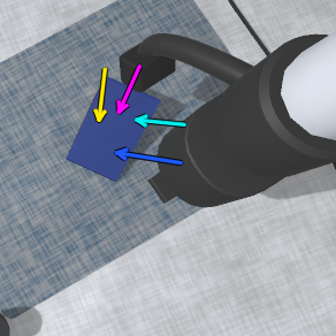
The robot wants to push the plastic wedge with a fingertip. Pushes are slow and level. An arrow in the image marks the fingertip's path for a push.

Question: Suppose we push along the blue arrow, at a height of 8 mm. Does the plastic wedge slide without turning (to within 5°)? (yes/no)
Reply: no
